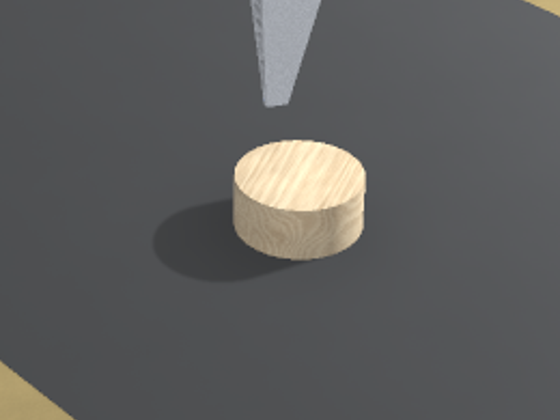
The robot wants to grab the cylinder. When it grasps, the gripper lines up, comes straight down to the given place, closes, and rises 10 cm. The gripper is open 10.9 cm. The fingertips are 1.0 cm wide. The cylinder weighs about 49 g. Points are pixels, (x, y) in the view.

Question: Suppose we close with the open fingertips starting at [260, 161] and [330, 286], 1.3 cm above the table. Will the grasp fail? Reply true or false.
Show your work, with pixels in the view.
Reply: Way in: clear.
The fingers overlap it by 1.4 cm from their tips.
Width at the pads: 6.0 cm
Once gripped, the pads press on it about 10° from head-on.
Weight: about 49 g
Center of mass: [299, 198], 0.8 cm horizontally from the middle of where it's gripped
The pads can hold that.
Answer: false
